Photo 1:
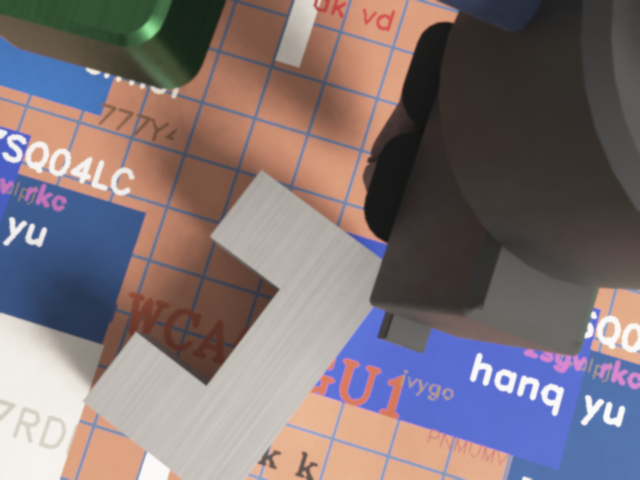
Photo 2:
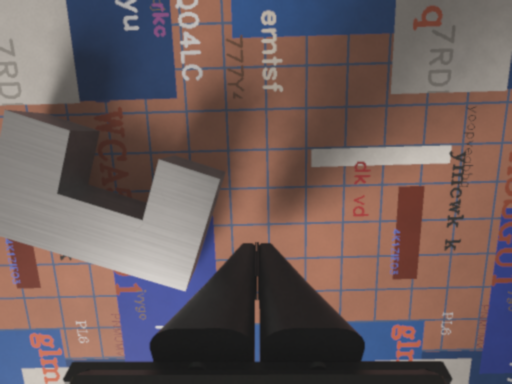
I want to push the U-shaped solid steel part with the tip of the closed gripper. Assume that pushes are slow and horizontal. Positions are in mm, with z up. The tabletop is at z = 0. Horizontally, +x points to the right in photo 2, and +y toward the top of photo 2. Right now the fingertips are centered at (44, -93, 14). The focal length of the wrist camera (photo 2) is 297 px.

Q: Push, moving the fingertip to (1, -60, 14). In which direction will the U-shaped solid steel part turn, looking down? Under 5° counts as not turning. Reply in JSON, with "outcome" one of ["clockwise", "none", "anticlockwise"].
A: {"outcome": "anticlockwise"}
